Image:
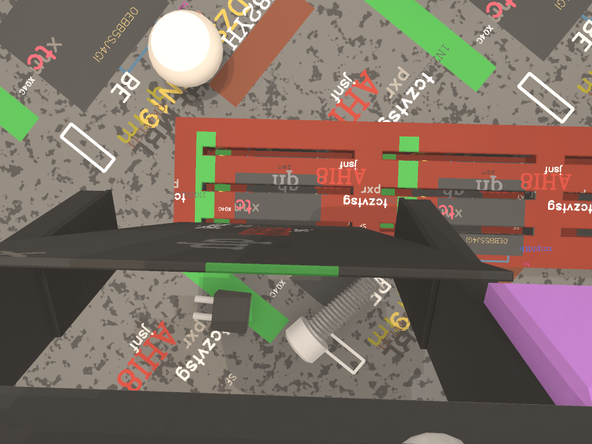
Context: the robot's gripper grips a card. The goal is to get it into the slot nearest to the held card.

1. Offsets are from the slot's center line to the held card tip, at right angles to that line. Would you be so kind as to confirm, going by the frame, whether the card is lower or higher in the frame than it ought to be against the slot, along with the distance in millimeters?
Higher, 0.6 mm
